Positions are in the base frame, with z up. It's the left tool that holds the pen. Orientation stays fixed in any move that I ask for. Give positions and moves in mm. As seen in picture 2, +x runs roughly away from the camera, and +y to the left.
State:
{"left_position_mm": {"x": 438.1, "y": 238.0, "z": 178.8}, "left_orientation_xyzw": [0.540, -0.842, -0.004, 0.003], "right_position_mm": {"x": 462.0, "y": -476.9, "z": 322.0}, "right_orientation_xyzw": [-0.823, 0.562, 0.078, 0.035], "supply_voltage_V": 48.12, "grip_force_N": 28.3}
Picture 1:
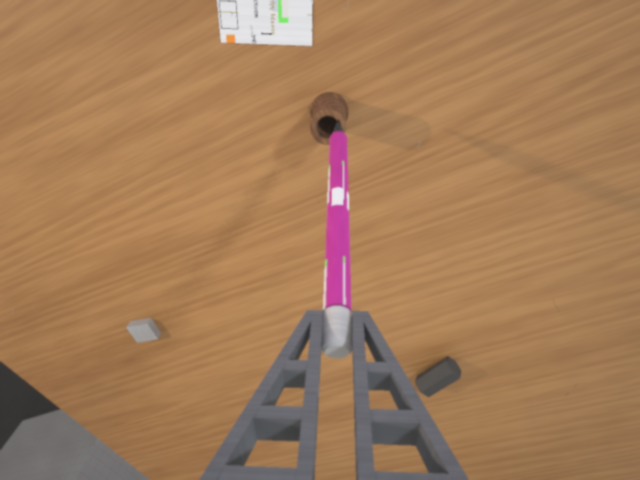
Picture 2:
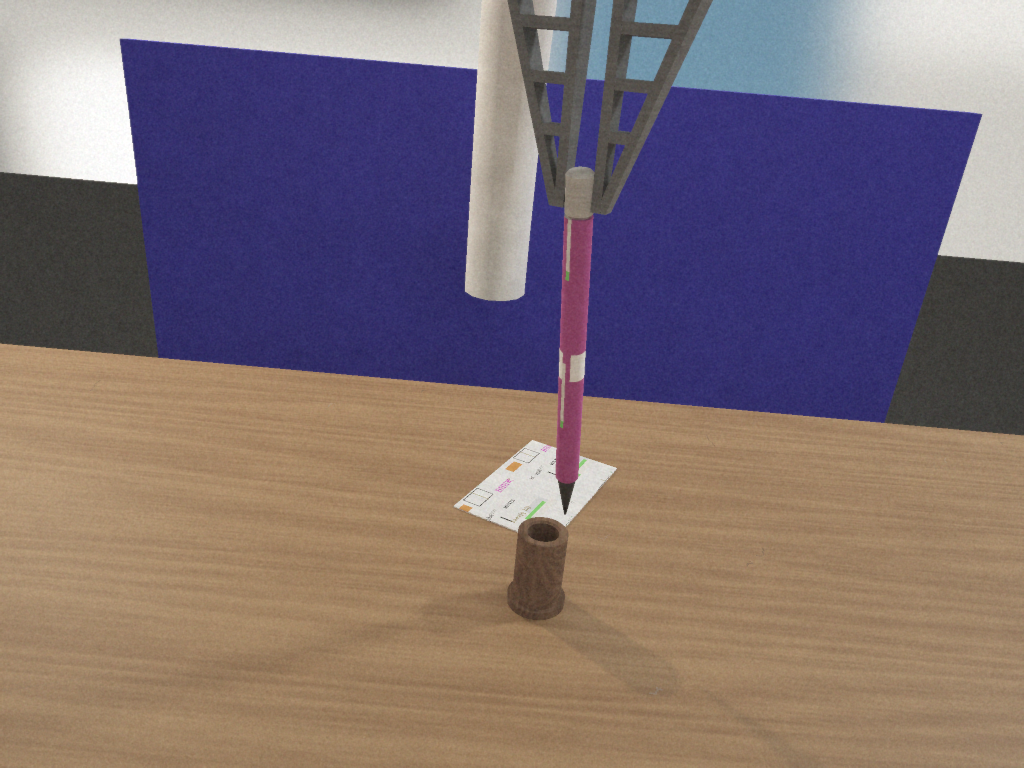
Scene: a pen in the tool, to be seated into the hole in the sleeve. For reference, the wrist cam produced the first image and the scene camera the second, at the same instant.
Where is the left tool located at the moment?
{"x": 438.1, "y": 238.0, "z": 178.8}

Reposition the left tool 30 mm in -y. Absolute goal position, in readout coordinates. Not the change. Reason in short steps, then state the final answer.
Now at {"x": 438.1, "y": 238.0, "z": 178.8}
Move by {"x": 0.0, "y": -30.0, "z": 0.0}
x: 438.1 + 0.0 = 438.1
y: 238.0 - 30.0 = 208.0
z: 178.8 + 0.0 = 178.8
Answer: {"x": 438.1, "y": 208.0, "z": 178.8}
